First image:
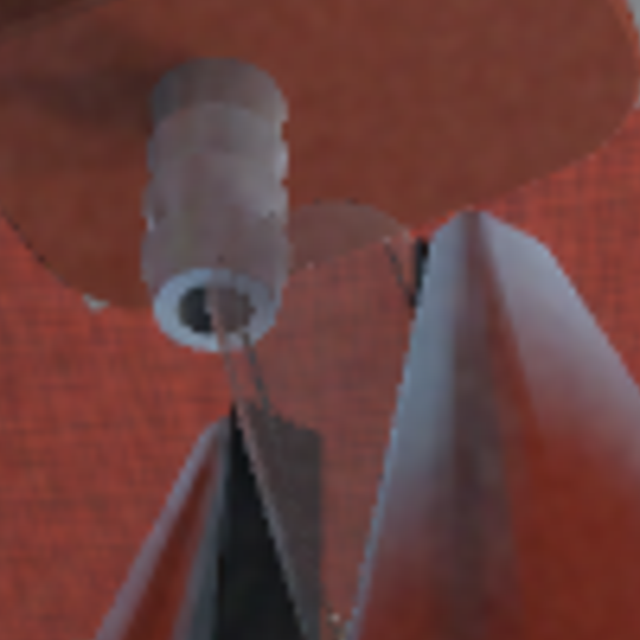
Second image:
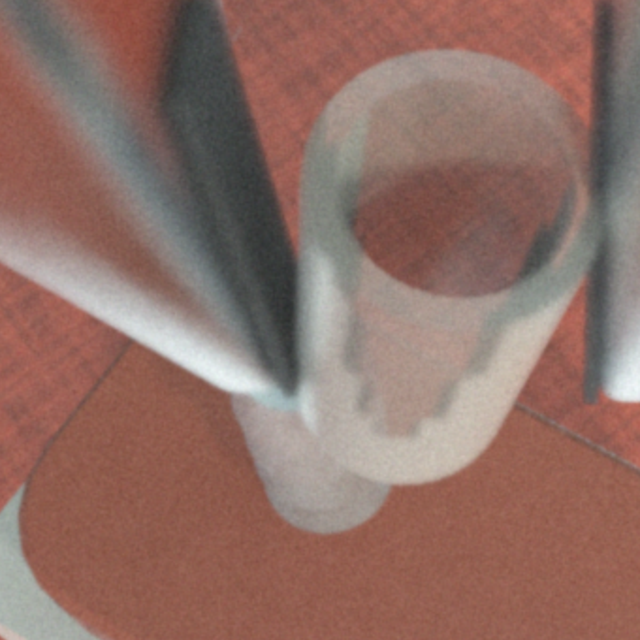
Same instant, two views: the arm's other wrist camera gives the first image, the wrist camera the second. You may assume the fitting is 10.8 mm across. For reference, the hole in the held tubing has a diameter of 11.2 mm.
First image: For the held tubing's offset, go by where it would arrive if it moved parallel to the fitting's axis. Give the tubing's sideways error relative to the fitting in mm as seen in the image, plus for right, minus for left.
+6.6 mm
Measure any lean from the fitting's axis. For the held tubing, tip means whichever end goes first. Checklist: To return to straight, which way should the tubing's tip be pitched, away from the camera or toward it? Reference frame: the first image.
The tip should be pitched 2° toward the camera.
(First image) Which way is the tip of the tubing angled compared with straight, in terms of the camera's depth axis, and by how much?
Away from the camera, 2°
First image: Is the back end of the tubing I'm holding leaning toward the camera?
Yes.
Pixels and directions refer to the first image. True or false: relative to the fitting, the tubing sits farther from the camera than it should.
False
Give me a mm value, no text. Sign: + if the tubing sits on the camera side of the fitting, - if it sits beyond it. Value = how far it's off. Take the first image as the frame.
4.8
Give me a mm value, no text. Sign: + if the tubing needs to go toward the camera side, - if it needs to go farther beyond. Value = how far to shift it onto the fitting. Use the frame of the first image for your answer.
-4.8
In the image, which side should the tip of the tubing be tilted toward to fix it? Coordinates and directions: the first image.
Right
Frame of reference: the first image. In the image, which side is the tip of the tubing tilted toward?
Left
